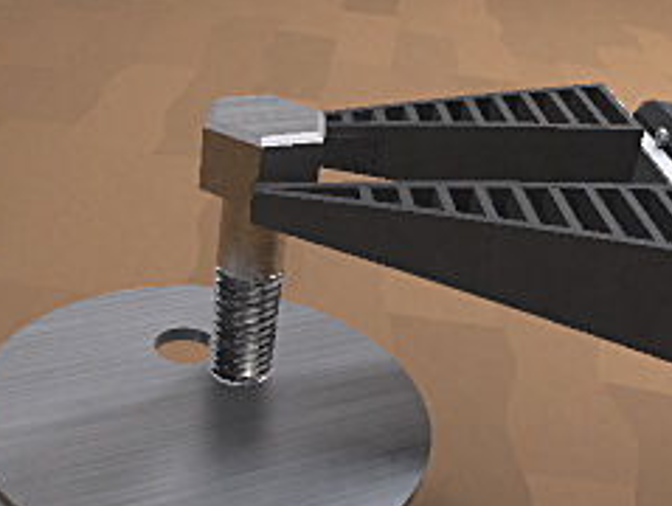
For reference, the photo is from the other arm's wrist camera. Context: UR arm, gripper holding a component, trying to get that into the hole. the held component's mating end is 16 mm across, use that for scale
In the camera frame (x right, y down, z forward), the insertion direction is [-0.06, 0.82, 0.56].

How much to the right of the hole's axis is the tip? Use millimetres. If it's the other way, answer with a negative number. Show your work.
Tip at (238, 369), hole at (186, 345)
Gap along the axis ≈ 1.4 mm
Pushed straight in, it lands at (238, 374)
Its miss has a component of 53.9 px to the right
Scale that way ≈ 4.03 px/mm
Offset = 53.9 / 4.03 = 13.4 mm
Final answer: +13.4
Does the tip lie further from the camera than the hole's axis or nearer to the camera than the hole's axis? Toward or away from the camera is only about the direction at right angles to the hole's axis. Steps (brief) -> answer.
Tip at (238, 369), hole at (186, 345)
Gap along the axis ≈ 1.4 mm
Pushed straight in, it lands at (238, 374)
Its miss has a component of 24.9 px nearer to the camera
Scale that way ≈ 2.25 px/mm
Offset = 24.9 / 2.25 = 11.1 mm
Final answer: Nearer
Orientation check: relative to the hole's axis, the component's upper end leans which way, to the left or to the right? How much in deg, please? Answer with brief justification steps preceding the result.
Tip at (238, 369)
50 mm back along its center line: (259, 183)
If it were straight, that would be at (255, 181)
The difference has a component of 3.4 px to the right
At about 4.58 px/mm, that's 3.4 / 4.58 = 0.7 mm
Its upper end leans asin(0.7 / 50) = 1° that way, so its tip points to the left
Final answer: Right, 1°
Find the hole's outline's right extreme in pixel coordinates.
(218, 347)
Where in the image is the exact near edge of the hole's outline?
(184, 363)
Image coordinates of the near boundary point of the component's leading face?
(238, 387)
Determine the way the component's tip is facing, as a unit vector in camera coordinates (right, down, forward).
[-0.07, 0.81, 0.58]
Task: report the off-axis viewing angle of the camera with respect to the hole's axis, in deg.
57°
